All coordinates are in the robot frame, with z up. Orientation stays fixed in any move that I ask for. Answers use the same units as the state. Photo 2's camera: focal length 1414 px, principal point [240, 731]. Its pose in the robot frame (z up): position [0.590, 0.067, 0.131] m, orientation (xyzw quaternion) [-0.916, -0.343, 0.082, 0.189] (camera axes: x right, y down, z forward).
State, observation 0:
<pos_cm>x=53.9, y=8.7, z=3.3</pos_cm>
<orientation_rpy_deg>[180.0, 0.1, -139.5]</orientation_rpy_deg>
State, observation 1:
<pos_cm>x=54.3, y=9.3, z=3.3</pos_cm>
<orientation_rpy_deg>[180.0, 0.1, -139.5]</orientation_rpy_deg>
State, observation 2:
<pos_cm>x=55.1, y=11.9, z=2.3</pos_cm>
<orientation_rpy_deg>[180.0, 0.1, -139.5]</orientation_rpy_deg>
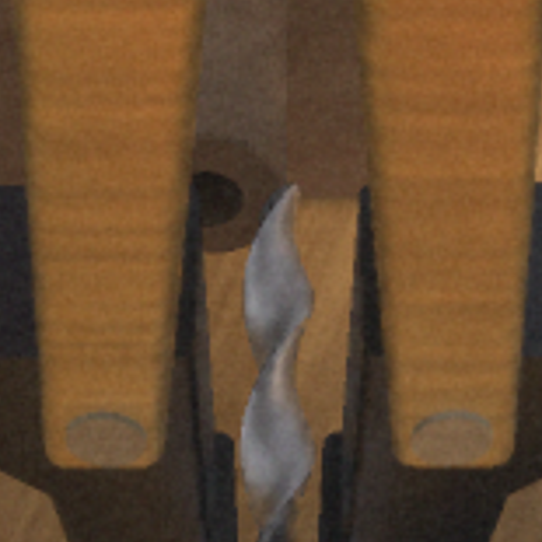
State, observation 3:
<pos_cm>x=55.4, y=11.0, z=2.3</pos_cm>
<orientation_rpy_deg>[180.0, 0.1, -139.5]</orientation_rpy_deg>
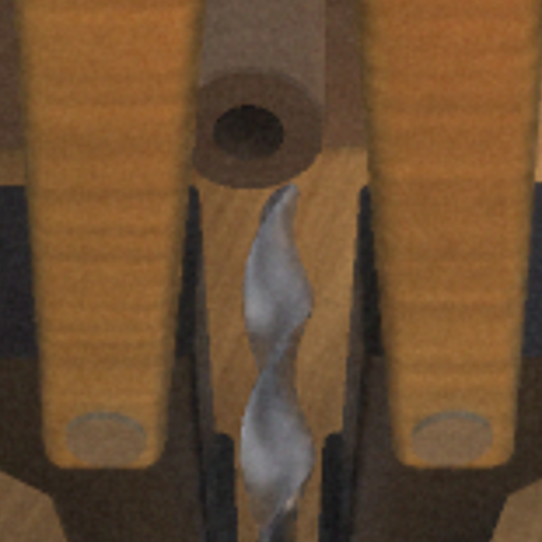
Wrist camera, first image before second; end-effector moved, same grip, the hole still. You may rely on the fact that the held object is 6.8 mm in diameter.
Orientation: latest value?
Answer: [180.0, 0.1, -139.5]

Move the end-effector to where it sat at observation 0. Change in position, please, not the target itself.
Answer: x=-1.5, y=-2.3, z=1.0
